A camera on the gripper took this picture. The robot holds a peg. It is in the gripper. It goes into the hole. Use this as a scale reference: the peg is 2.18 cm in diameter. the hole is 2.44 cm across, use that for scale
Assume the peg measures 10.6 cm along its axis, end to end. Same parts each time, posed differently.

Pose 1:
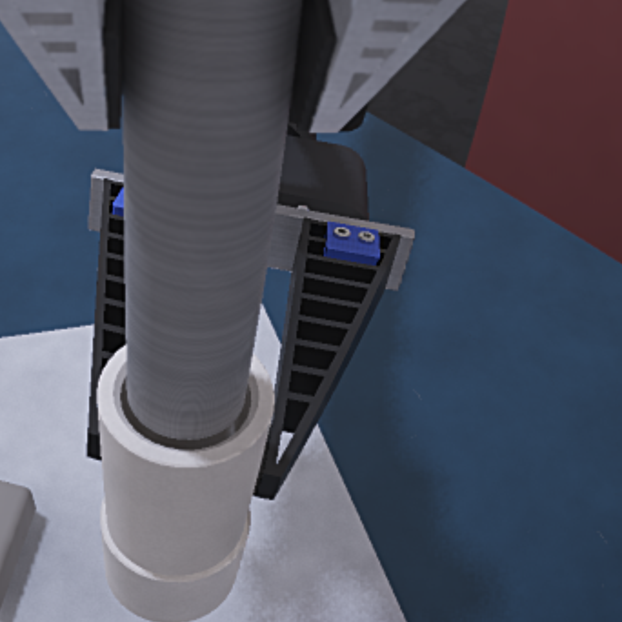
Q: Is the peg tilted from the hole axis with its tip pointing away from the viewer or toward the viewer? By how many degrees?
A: 0°
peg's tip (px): (186, 391)

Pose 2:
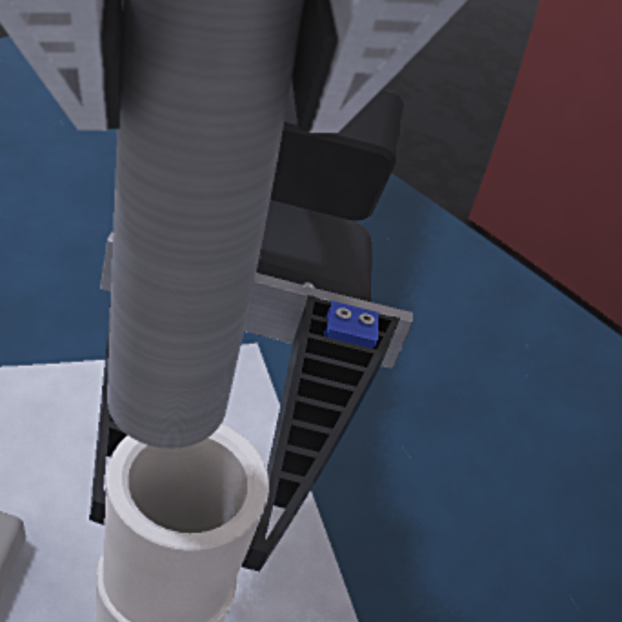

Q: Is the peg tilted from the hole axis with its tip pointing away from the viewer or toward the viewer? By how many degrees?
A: 1° toward
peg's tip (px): (167, 400)

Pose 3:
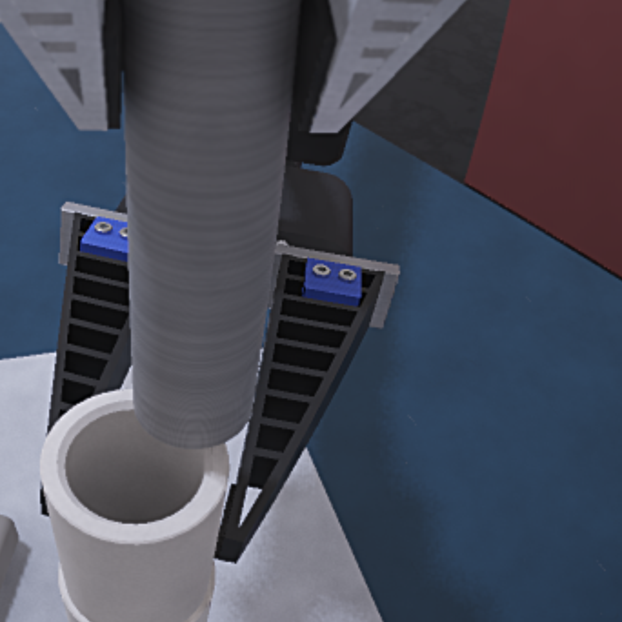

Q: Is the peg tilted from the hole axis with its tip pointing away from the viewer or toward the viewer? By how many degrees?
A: 1° toward
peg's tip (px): (193, 400)

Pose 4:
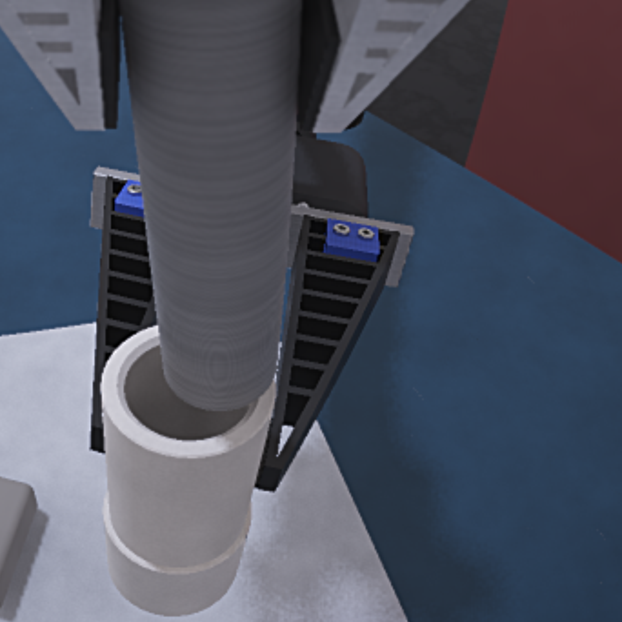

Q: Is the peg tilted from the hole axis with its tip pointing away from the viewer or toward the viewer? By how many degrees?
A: 6° away
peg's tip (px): (220, 361)

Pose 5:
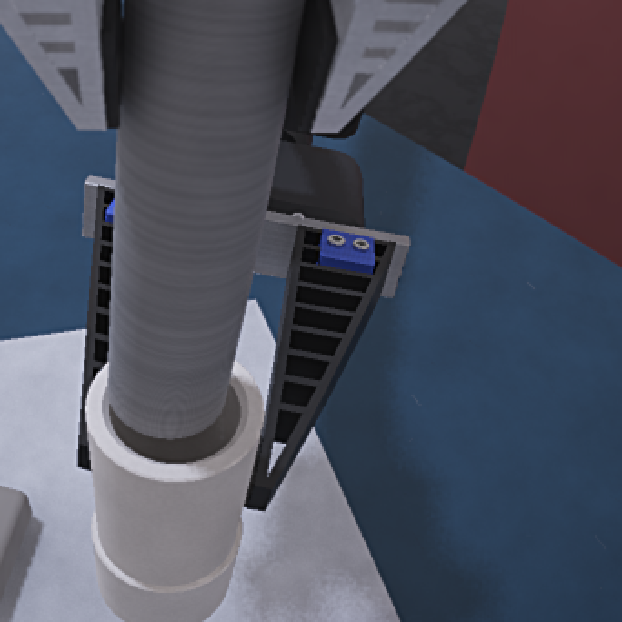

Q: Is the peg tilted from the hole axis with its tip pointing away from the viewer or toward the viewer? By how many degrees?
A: 0°
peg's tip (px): (166, 390)

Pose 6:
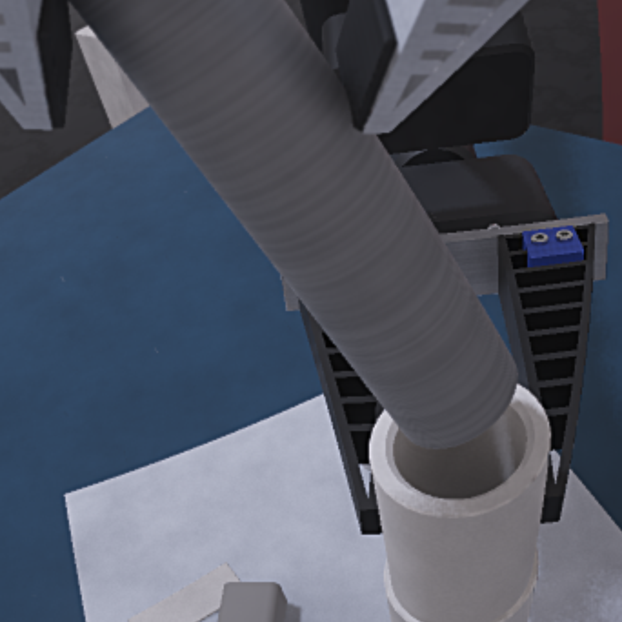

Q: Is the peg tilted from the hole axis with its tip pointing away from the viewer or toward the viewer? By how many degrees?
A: 2° toward
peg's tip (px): (457, 394)

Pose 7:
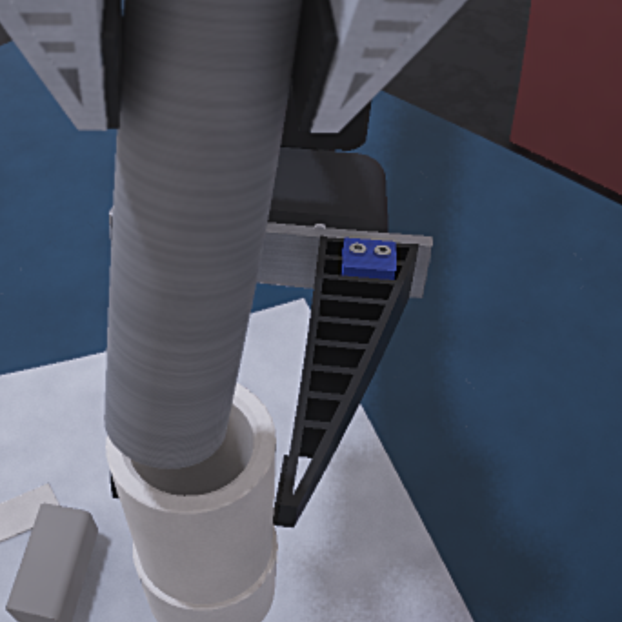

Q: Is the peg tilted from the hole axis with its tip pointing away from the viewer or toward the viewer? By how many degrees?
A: 5° toward
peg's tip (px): (165, 420)

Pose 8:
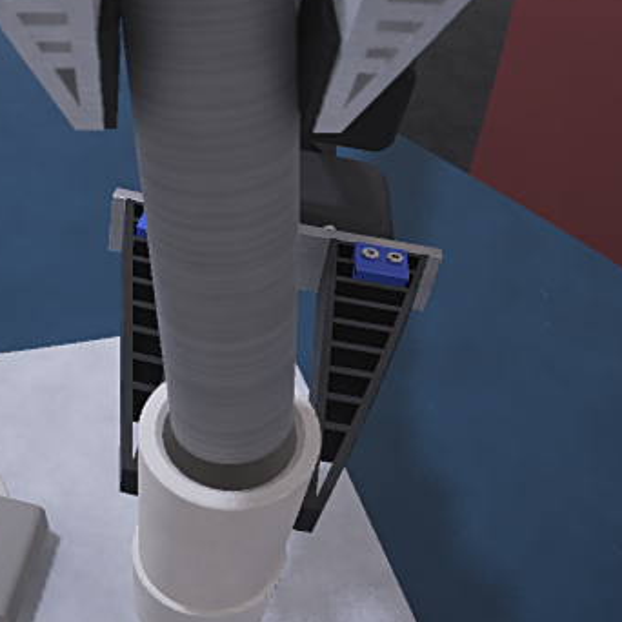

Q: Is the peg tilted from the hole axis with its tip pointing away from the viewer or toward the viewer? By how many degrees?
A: 4° toward
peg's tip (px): (232, 416)
